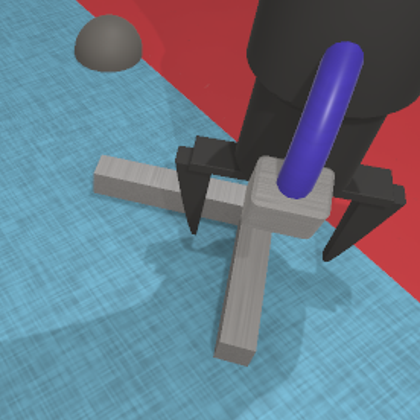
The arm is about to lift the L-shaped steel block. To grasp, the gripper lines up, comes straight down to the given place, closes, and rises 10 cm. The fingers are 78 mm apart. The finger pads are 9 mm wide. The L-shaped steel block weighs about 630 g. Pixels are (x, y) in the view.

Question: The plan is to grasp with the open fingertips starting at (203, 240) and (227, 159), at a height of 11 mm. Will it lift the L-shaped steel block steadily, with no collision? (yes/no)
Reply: yes
